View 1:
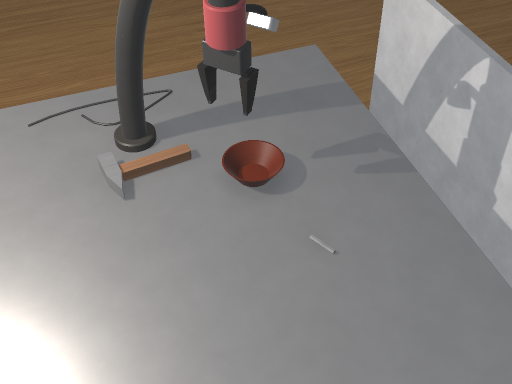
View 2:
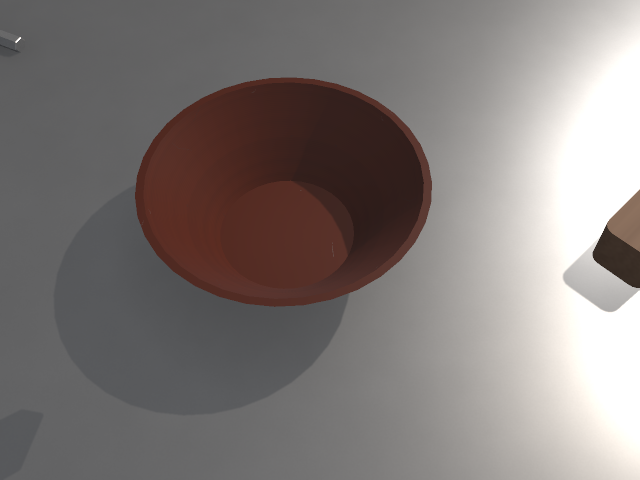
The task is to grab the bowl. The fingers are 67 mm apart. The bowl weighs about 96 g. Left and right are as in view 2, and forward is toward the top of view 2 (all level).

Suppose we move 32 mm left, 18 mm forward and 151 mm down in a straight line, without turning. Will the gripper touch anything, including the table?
Yes
